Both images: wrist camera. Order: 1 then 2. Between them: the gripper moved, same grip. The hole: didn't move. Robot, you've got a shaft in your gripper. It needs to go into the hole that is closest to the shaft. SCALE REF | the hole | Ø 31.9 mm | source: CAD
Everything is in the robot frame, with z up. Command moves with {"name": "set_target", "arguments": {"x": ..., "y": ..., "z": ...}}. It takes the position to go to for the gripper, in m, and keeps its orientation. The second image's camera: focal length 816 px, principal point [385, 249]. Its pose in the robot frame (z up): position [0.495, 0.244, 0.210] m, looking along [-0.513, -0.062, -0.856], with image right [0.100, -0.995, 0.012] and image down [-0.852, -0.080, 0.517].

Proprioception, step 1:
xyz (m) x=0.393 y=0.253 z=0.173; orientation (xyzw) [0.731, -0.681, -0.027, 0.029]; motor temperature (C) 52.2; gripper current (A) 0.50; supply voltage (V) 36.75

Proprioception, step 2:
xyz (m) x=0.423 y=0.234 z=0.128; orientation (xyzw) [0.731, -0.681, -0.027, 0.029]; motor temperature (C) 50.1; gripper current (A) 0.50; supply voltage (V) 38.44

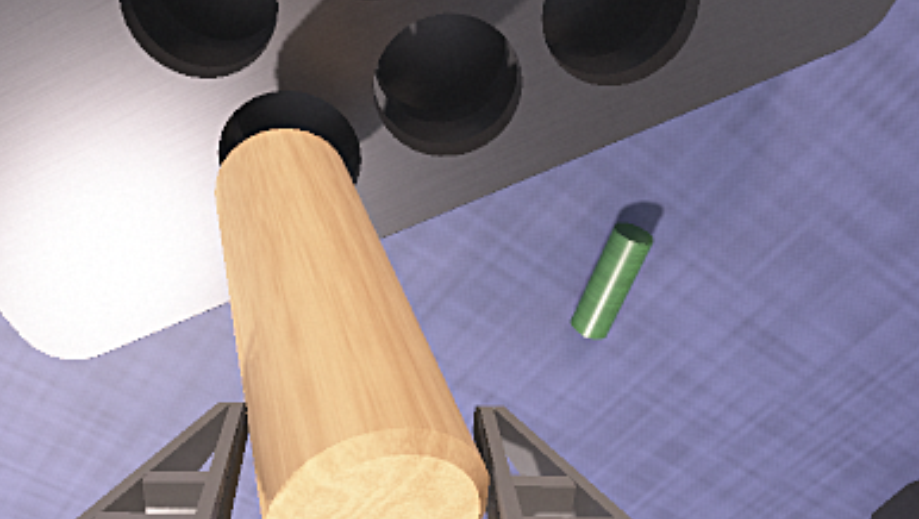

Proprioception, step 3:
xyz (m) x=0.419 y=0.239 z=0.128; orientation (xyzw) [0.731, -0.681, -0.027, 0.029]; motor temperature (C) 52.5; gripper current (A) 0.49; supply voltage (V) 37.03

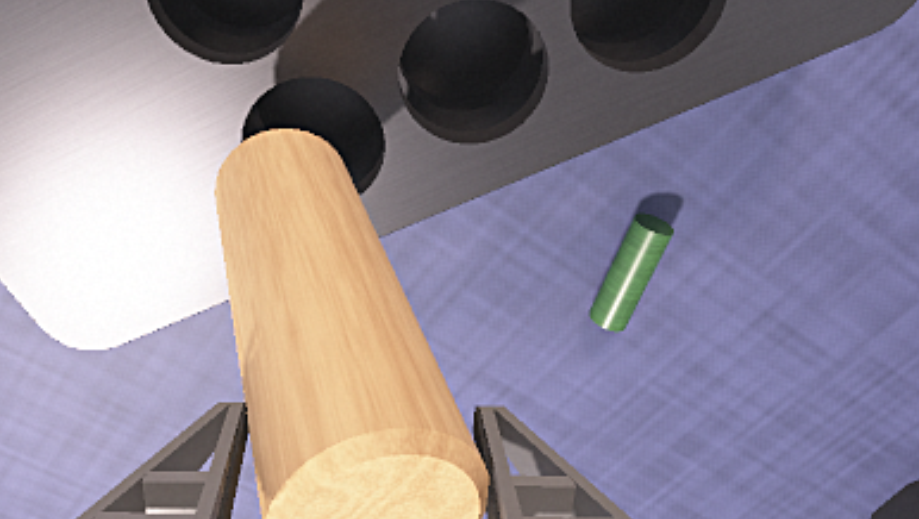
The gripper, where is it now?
x=0.419 y=0.239 z=0.128
